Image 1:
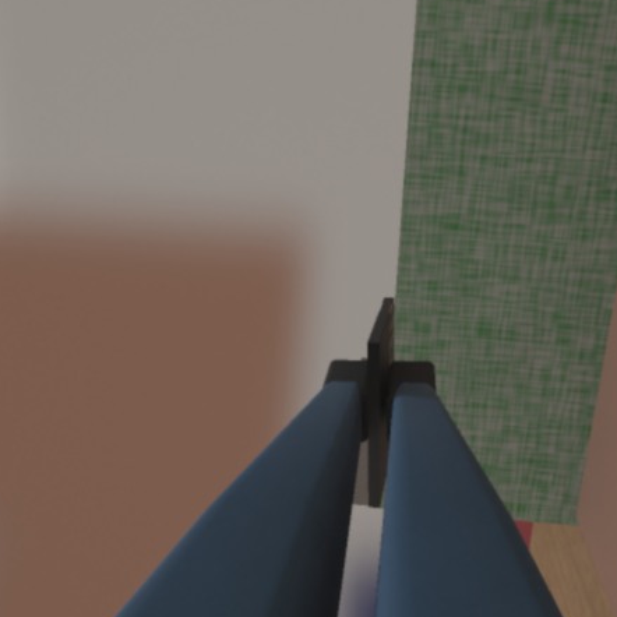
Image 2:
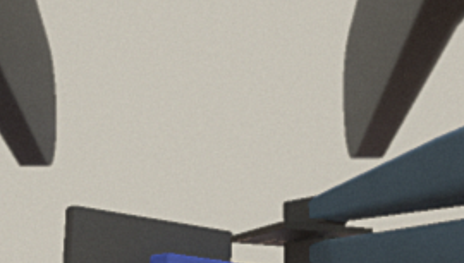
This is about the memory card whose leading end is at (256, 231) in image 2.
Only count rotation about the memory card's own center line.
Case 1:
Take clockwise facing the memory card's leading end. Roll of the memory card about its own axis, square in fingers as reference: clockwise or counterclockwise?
counterclockwise
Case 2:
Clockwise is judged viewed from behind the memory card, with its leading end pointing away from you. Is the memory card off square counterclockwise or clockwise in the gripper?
clockwise
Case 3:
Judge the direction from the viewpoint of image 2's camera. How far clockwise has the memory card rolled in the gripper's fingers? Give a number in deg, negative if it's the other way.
-4
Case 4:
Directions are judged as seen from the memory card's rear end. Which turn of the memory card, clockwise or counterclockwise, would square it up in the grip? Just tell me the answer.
counterclockwise
